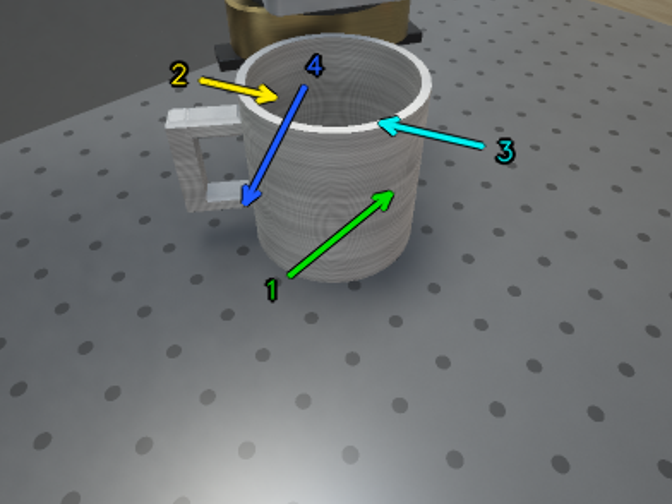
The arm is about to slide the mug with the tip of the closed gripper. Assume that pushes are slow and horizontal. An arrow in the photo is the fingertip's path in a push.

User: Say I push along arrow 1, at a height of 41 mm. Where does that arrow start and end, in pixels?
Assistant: From (290, 275) to (389, 194)

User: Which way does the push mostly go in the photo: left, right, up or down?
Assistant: right

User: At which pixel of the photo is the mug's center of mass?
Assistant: (319, 168)

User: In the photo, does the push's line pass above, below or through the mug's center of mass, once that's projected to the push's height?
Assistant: Below it

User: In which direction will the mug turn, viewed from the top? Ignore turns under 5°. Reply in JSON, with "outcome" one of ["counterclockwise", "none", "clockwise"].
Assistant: {"outcome": "counterclockwise"}
